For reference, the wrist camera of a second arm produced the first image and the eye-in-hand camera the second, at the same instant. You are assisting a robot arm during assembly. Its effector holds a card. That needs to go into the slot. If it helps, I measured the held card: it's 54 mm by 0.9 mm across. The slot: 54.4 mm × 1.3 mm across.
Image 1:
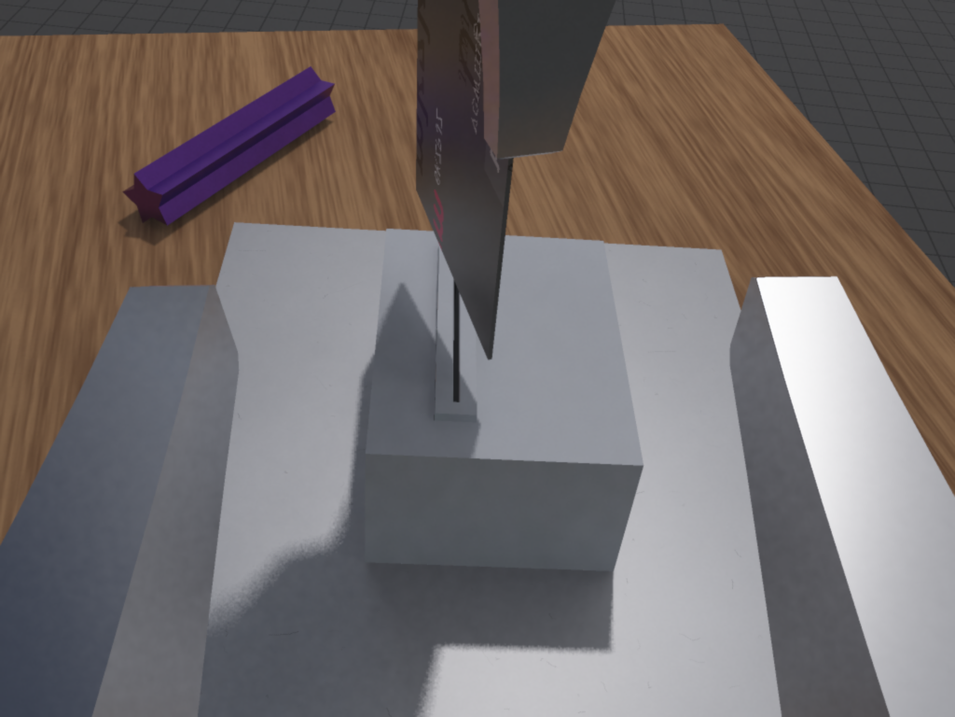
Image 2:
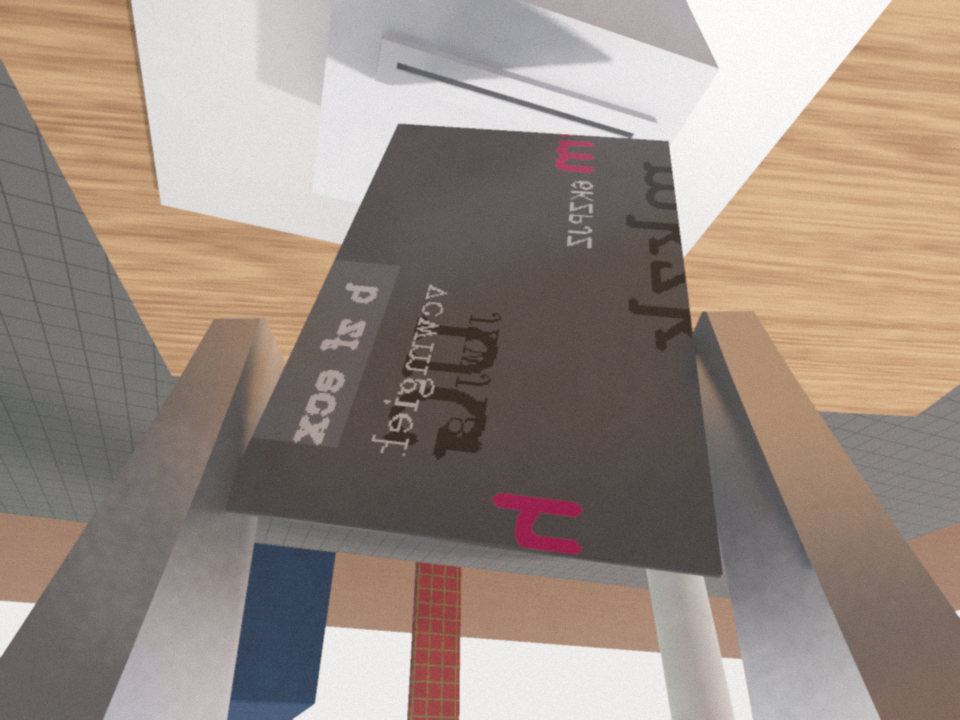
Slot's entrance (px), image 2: [520, 103]
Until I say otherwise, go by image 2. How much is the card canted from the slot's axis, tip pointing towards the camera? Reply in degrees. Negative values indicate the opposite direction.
-5
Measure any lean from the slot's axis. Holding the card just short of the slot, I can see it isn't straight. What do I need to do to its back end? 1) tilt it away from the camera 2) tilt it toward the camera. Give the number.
1
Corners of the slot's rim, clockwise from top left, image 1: [454, 252], [459, 252], [459, 398], [453, 397]
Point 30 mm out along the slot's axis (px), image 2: [528, 191]
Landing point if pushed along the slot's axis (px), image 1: [447, 317]
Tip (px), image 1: [451, 269]
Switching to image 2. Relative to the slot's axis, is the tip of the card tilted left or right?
Right
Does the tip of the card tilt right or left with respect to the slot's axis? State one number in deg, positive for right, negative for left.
8
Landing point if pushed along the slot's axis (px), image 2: [526, 95]
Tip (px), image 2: [530, 133]
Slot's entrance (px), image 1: [456, 319]
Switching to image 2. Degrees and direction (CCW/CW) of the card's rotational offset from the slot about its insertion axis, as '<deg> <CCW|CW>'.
18 CCW
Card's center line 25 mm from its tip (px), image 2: [517, 206]
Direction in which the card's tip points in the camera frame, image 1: [-0.06, 0.62, 0.79]
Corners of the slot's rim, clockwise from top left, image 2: [402, 64], [630, 132], [627, 137], [401, 70]
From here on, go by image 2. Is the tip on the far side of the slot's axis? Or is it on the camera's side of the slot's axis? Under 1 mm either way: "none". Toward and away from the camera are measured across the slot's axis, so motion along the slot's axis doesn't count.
Camera's side
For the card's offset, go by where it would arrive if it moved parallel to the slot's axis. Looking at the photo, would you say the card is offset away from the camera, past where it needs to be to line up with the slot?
No
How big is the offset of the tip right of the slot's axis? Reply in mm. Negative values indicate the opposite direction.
1.4
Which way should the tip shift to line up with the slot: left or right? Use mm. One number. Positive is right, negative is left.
-1.4
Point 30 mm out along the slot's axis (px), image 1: [465, 212]
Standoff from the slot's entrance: 14.2 mm
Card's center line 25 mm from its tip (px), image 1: [455, 185]
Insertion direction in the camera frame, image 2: [-0.01, -0.81, 0.59]
